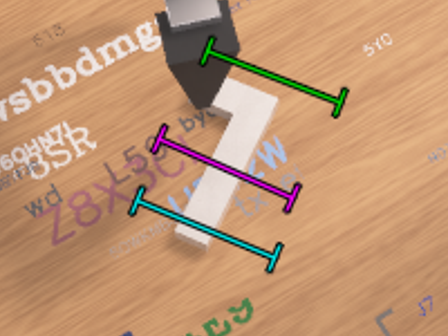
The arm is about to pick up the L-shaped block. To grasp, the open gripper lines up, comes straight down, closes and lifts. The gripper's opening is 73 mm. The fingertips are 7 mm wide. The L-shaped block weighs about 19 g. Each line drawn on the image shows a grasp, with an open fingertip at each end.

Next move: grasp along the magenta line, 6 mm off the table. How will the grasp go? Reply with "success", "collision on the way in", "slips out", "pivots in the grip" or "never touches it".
success
